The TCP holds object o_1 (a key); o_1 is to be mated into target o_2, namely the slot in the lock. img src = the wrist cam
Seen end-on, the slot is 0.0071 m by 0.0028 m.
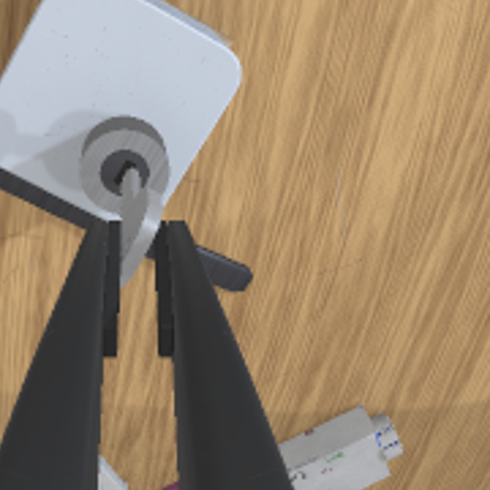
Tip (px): (128, 176)
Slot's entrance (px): (124, 173)
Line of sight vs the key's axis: 20.1°
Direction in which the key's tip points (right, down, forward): [-0.03, -0.42, 0.91]
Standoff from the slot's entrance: 0.1 mm
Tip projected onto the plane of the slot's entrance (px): (128, 176)
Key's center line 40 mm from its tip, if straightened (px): (132, 244)
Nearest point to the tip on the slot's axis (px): (124, 173)
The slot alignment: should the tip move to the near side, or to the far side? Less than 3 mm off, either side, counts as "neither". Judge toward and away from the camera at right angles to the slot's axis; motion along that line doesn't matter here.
neither
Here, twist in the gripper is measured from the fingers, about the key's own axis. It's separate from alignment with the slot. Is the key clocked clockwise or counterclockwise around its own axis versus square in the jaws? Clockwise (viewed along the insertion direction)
Clockwise
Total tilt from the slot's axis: 0.0°
